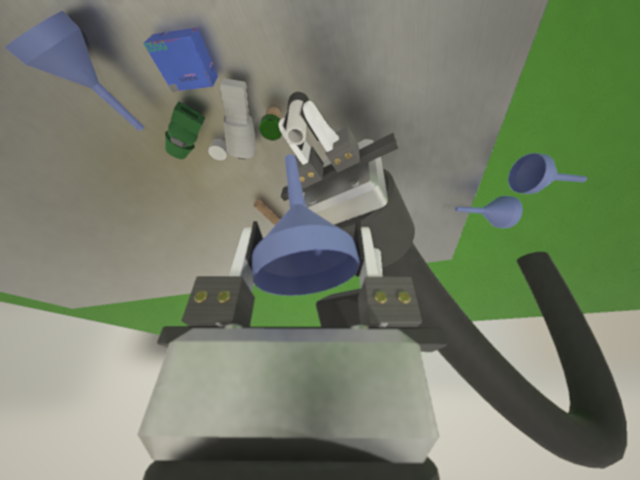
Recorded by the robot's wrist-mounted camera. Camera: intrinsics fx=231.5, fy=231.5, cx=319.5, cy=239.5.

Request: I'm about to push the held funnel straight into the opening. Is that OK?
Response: No. Tilt the held funnel's rear end 10° left and 2° to the far side, pivoting on its tip. Move the held funnel 2 mm right and 9 mm to the near side. Then slide it straight in.

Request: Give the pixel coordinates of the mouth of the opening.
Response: x=295, y=136

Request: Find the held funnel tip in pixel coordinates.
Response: x=290, y=158

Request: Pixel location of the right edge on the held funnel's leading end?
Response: x=295, y=159

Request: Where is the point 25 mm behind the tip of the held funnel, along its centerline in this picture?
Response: x=294, y=188

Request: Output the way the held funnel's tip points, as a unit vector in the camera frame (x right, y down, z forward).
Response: [-0.16, -0.83, 0.53]

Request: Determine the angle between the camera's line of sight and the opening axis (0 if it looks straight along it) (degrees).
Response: 34

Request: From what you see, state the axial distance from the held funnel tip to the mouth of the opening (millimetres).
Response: 9

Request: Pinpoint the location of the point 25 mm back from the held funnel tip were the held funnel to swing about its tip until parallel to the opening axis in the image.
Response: x=286, y=189

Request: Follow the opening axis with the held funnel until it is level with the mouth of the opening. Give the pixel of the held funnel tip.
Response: x=291, y=148

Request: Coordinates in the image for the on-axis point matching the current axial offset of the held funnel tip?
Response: x=294, y=146

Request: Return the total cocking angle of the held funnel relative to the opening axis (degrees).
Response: 10
